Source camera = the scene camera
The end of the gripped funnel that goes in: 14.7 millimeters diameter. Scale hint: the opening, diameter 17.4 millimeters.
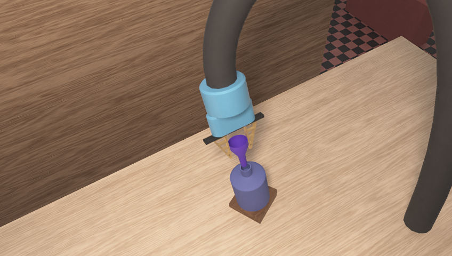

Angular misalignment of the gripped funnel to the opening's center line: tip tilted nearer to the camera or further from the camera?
Nearer
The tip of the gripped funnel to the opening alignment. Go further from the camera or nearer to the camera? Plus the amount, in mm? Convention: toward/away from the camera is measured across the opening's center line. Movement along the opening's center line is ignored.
Can't tell exactly from this view: somewhere between 12 mm nearer and 2 mm nearer. A closer look or another angle would help.
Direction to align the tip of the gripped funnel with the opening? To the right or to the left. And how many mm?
1 mm right
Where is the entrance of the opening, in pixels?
(245, 167)
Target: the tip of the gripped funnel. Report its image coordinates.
(244, 164)
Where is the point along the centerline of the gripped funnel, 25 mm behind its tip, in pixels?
(241, 154)
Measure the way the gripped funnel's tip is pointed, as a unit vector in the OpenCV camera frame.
[0.23, 0.79, 0.57]
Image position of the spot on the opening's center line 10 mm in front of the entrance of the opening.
(244, 163)
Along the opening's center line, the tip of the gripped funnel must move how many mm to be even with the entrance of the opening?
Hard to tell from this far: probably 0 to 40 mm. A closer look would settle it.
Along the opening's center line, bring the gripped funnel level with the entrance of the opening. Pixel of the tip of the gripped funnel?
(244, 165)
